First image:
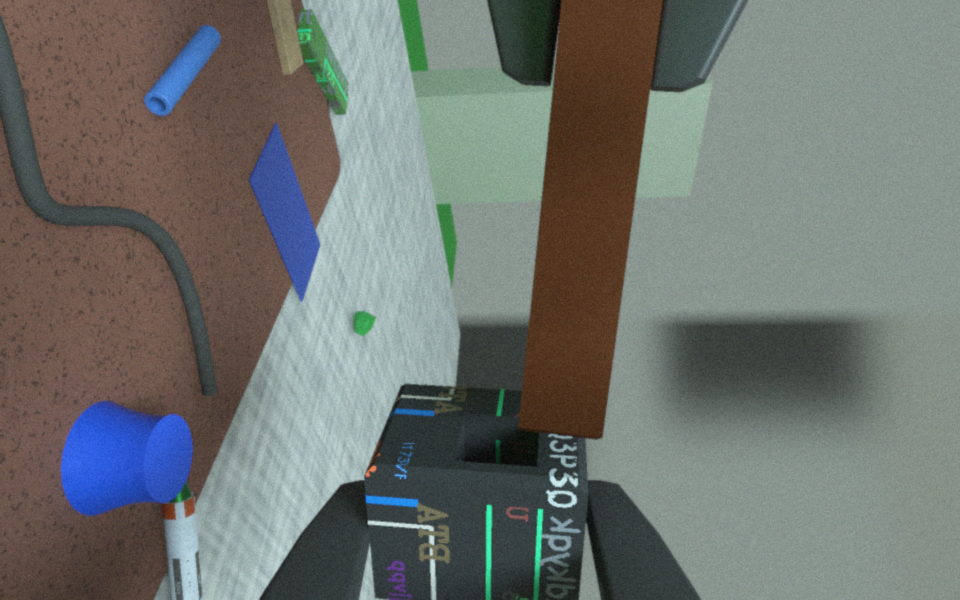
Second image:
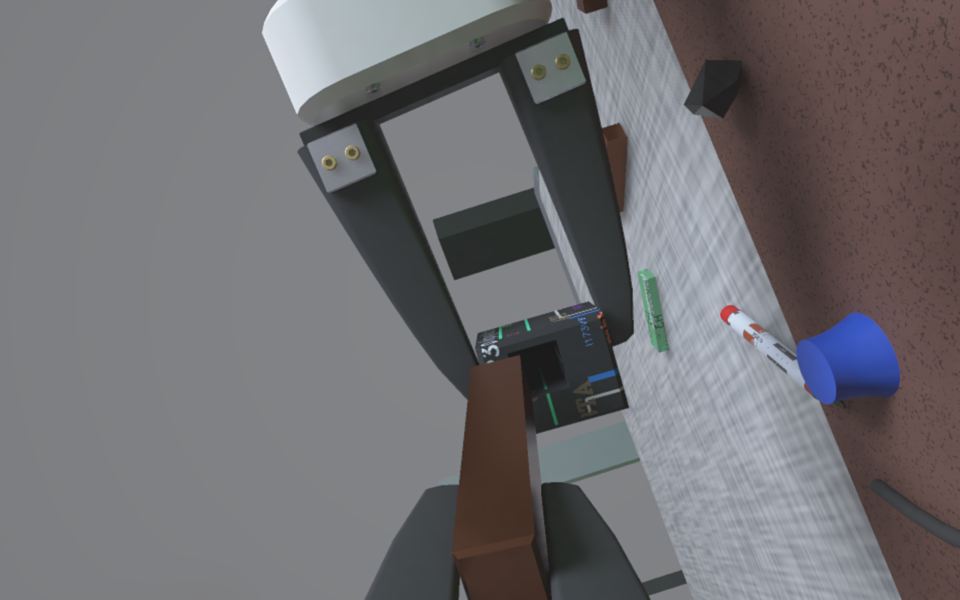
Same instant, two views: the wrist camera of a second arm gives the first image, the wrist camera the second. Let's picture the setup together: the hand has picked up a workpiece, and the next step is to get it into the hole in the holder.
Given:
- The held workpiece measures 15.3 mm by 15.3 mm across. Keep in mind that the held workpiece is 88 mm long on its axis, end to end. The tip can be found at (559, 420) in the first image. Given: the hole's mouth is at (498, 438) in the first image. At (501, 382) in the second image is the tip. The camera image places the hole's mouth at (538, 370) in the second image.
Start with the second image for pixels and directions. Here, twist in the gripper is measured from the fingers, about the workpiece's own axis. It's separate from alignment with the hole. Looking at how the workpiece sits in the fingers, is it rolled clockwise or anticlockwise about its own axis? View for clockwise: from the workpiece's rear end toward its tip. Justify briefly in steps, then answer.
Across its tip, its midline runs from (480, 387) to (522, 377)
Square in the fingers, that would run from (480, 383) to (523, 382)
So it's rolled about 13° anticlockwise
So: anticlockwise

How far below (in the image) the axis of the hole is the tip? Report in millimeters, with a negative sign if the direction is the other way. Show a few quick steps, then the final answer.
Tip at (501, 382), hole at (538, 370)
Gap along the axis ≈ 6.0 mm
Pushed straight in, it lands at (501, 378)
Its miss has a component of 7.9 px toward the bottom of the picture
Scale that way ≈ 3.13 px/mm
Offset = 7.9 / 3.13 = 2.5 mm
So: 2.5

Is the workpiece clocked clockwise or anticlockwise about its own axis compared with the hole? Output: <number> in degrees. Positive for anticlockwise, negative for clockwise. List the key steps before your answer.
Across its tip, its midline runs from (480, 387) to (522, 377)
Matched to the hole, that would run from (480, 388) to (522, 376)
So it's rolled about 1° clockwise
So: -1

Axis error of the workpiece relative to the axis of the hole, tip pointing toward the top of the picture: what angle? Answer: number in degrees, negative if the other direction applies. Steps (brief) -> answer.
Tip at (501, 382)
50 mm back along its center line: (502, 469)
If it were straight, that would be at (503, 431)
The difference has a component of 39.5 px toward the bottom of the picture
At about 4.17 px/mm, that's 39.5 / 4.17 = 9.5 mm
Its rear end leans asin(9.5 / 50) = 11° that way, so its tip points toward the top of the picture
So: 11

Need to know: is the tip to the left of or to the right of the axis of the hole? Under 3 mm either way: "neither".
left

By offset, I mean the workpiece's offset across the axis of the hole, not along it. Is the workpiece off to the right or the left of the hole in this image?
The left
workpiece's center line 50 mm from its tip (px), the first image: (591, 156)
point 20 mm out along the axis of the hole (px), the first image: (500, 350)
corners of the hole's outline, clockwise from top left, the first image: (464, 413), (539, 418), (537, 467), (453, 461)
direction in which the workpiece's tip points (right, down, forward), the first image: [-0.08, 0.96, 0.25]
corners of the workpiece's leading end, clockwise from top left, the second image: (475, 368), (517, 357), (528, 396), (486, 406)
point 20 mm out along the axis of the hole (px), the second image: (543, 385)
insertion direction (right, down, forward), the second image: [0.02, -0.10, 0.99]
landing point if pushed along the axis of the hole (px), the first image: (558, 445)

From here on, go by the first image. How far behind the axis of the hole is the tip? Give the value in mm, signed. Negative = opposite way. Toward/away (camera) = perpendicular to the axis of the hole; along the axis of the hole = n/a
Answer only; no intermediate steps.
-1.1

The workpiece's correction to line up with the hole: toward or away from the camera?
Away
